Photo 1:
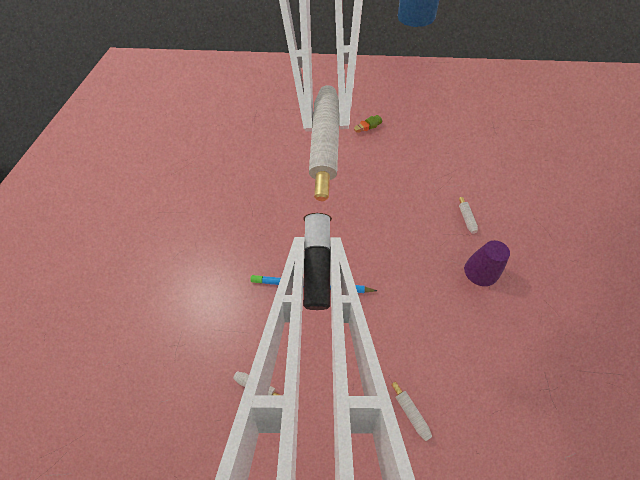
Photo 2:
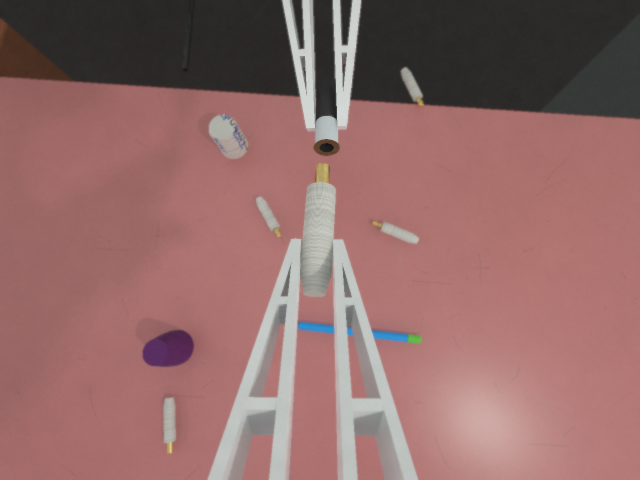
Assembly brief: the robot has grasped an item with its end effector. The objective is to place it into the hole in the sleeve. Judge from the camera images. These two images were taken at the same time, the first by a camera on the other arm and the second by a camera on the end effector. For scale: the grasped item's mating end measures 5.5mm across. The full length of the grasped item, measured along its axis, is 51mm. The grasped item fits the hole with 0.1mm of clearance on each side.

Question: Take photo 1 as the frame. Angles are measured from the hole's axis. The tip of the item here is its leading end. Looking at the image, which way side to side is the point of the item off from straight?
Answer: Left
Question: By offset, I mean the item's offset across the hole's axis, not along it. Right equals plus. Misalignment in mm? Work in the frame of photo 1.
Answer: 1.3 mm
